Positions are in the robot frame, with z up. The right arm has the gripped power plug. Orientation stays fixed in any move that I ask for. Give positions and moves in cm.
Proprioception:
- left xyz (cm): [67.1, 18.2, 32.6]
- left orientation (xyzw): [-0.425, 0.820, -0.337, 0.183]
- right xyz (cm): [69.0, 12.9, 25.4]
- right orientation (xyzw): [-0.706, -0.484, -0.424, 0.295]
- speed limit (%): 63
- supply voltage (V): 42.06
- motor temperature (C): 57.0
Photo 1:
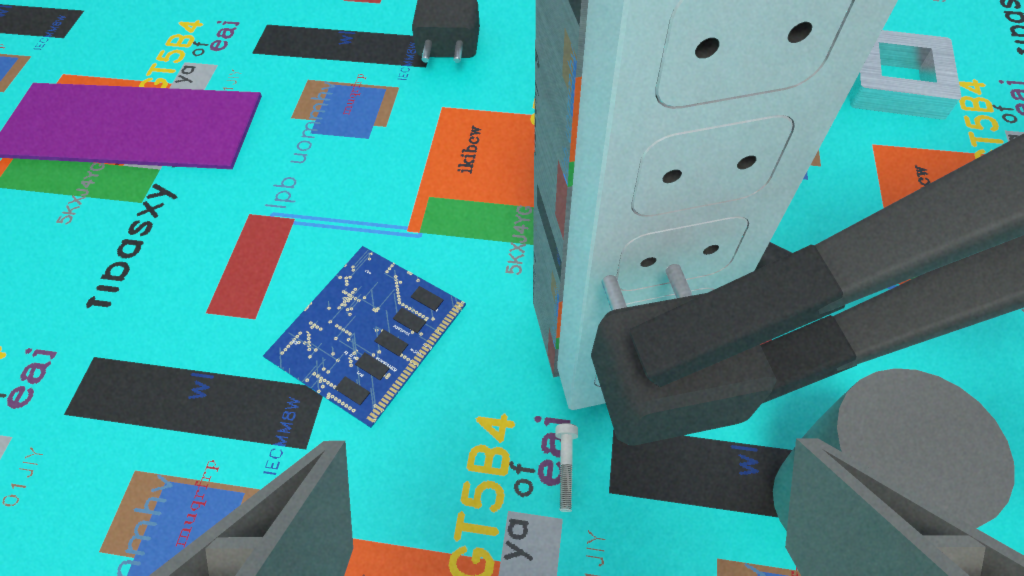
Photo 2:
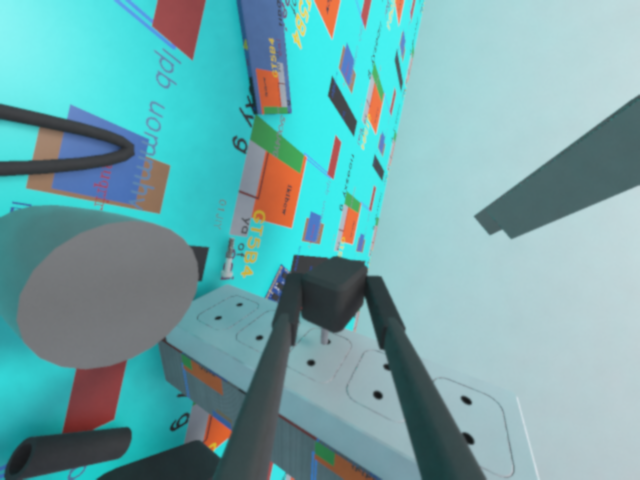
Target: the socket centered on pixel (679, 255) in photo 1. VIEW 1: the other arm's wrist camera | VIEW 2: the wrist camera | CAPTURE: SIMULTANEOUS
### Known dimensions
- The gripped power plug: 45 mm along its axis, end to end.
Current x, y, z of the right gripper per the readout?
[69.0, 12.9, 25.4]

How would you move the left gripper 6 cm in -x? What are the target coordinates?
[61.1, 18.2, 32.6]
